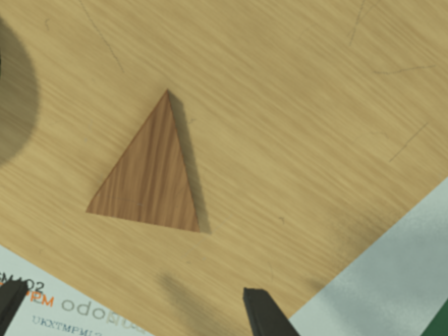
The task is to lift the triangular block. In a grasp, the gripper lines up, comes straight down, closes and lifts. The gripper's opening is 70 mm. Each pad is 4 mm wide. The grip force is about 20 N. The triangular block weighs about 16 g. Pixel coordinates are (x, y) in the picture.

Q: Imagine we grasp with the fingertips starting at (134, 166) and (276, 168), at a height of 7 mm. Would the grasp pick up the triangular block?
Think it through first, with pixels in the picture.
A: Way in: a finger hits the triangular block at (133, 174).
Answer: No.
